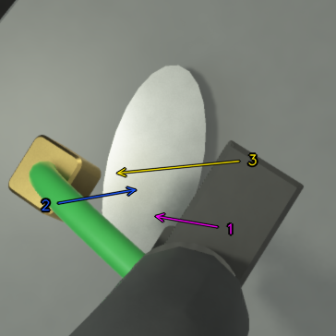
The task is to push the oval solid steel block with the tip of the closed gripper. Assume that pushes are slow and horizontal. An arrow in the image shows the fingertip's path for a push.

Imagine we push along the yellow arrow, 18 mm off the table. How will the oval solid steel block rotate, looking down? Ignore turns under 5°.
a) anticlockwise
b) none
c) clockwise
b
